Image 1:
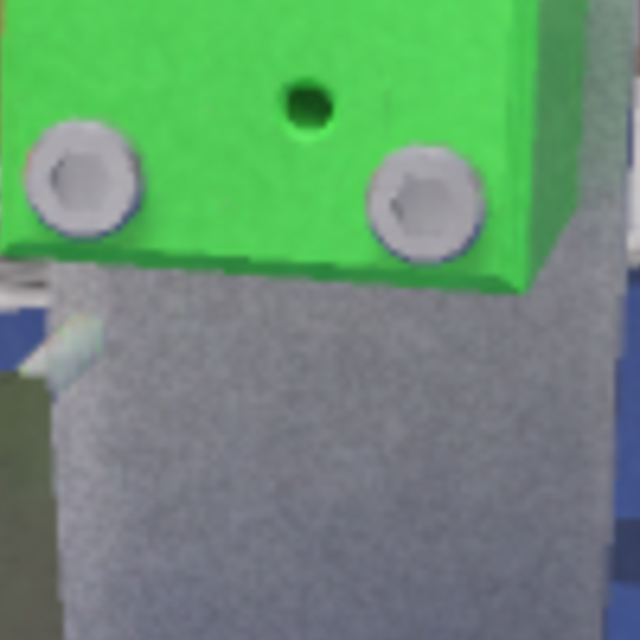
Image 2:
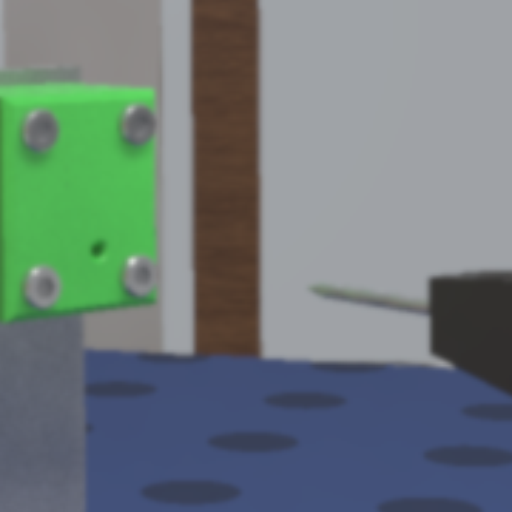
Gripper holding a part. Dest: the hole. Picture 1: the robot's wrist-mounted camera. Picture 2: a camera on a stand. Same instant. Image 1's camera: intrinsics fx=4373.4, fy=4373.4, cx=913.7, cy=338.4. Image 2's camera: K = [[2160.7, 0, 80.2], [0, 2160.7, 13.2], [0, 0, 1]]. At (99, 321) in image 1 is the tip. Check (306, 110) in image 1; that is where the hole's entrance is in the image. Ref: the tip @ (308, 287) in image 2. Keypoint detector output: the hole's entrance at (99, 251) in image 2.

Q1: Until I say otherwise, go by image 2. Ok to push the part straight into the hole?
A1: Yes. It's lined up and straight, so guide it straight in.

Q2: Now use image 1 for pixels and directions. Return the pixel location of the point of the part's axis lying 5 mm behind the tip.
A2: (73, 348)

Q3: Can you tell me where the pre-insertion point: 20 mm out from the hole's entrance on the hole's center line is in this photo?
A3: (237, 181)

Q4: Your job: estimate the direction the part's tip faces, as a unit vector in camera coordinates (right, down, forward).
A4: [0.05, -0.24, 0.97]

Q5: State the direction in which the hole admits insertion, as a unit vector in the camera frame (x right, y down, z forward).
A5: [0.05, -0.24, 0.97]

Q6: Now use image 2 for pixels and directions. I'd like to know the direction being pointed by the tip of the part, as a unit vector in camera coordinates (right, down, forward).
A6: [-0.58, -0.01, 0.81]

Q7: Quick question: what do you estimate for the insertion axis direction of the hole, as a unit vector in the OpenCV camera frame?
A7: [-0.58, -0.01, 0.81]

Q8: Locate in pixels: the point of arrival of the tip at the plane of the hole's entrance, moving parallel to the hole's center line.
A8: (98, 252)

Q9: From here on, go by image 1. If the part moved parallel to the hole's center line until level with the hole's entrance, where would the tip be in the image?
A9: (303, 112)
